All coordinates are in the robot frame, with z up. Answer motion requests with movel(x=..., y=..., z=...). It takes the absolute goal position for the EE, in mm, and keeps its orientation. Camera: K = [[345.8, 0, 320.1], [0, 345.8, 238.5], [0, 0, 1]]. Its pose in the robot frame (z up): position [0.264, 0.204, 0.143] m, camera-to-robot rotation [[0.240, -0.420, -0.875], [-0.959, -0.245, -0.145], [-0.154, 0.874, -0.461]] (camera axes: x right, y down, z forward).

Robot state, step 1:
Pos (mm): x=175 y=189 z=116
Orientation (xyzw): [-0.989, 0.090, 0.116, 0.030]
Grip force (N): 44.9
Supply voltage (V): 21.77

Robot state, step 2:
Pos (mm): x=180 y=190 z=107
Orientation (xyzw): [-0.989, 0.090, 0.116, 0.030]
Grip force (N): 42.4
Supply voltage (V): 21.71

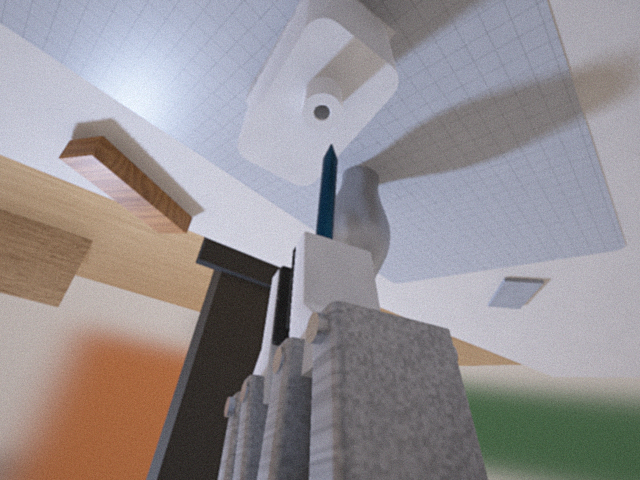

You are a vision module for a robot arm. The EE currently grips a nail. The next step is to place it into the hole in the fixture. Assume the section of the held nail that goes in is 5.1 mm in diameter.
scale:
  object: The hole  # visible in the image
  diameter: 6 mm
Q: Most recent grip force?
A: 42.4 N
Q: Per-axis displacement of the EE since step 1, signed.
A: x=5 y=1 z=-9
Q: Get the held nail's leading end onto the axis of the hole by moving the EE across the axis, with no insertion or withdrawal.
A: movel(x=181, y=194, z=107)
